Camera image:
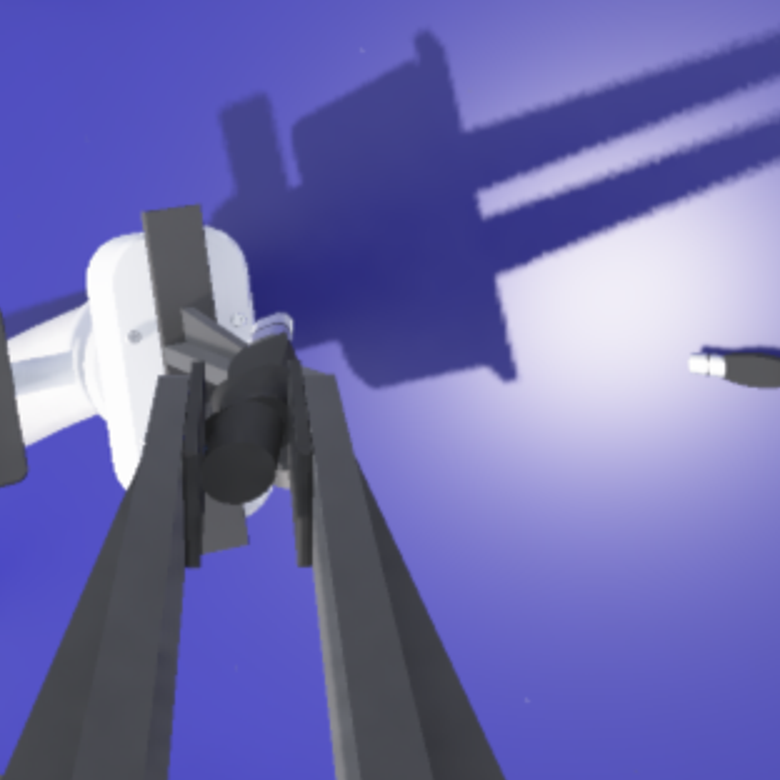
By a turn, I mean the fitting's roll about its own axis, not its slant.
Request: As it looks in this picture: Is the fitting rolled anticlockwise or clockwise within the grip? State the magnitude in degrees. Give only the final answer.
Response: anticlockwise, 23 degrees

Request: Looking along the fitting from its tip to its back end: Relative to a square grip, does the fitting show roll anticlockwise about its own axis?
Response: no

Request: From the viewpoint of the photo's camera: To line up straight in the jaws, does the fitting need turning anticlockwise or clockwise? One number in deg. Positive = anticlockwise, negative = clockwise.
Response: -23
